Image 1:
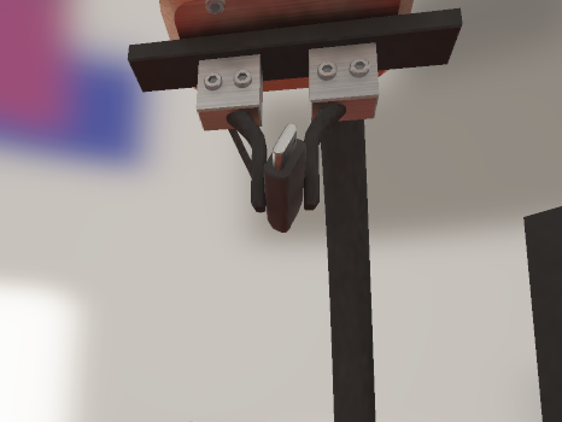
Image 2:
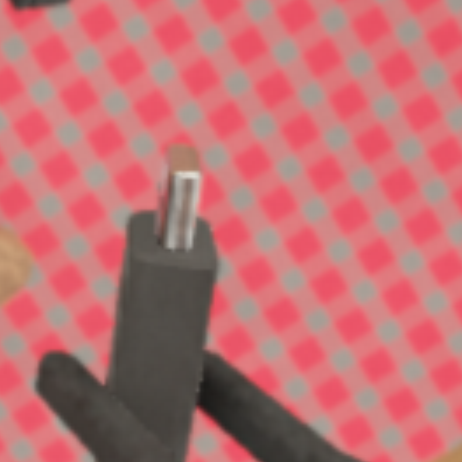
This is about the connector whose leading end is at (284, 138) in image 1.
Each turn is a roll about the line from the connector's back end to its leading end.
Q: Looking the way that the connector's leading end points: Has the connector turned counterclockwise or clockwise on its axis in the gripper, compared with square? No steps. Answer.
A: counterclockwise
